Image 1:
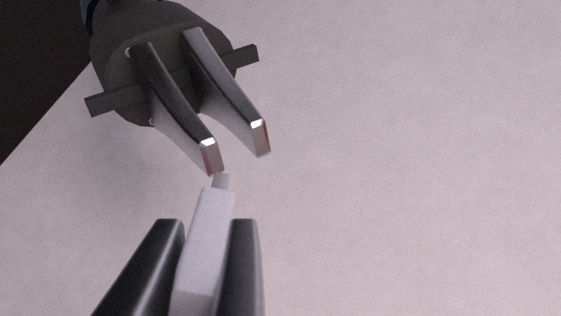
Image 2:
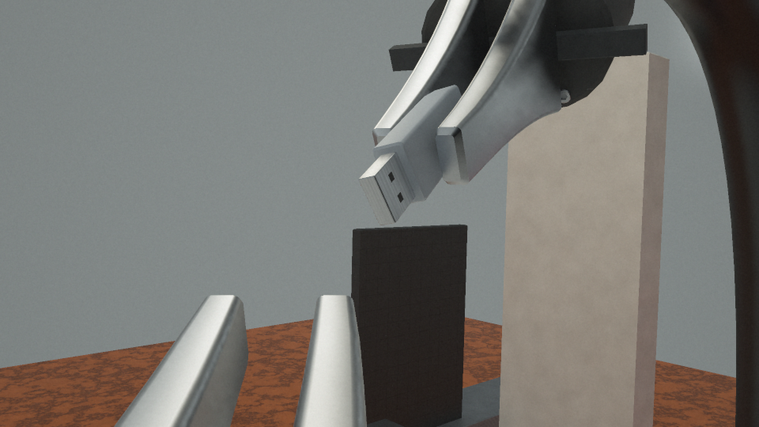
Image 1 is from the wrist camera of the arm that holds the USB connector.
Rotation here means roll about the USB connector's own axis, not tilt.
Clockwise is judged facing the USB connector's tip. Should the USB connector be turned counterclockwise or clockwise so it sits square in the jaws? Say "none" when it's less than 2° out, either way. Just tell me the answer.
clockwise
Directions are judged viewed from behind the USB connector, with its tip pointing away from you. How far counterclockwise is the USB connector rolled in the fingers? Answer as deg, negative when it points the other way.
-12
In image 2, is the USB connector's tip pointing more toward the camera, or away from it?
toward
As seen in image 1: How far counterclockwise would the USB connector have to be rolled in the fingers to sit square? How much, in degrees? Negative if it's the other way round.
+12
